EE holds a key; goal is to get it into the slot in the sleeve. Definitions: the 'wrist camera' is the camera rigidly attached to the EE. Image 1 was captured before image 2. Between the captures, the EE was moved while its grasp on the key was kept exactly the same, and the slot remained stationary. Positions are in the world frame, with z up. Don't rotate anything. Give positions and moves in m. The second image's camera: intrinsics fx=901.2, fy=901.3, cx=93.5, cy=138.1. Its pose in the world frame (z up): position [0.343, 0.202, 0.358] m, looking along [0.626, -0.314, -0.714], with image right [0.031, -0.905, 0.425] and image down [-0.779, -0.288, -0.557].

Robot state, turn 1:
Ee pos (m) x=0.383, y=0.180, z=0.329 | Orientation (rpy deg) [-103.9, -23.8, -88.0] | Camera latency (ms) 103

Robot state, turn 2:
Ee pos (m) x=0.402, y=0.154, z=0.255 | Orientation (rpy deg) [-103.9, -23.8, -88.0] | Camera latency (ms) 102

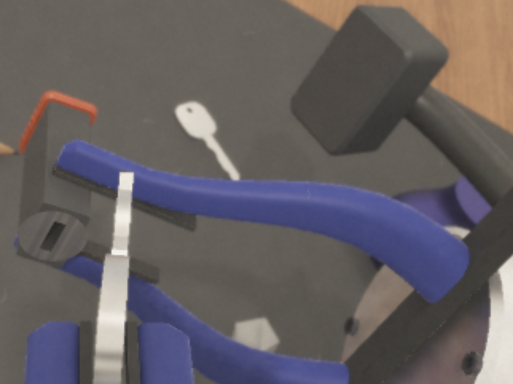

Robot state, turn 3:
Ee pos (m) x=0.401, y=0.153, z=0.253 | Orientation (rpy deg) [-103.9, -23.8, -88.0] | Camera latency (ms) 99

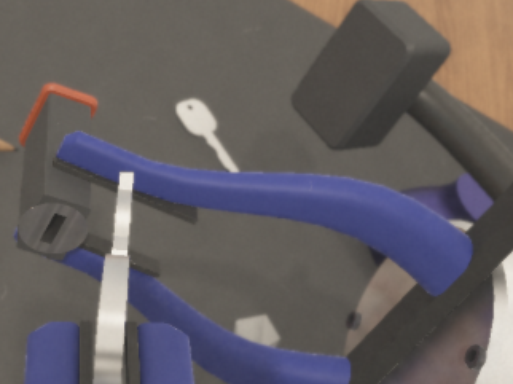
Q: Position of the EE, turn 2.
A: x=0.402, y=0.154, z=0.255
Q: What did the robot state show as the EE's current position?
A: x=0.401, y=0.153, z=0.253
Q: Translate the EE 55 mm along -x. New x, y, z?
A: x=0.346, y=0.153, z=0.253
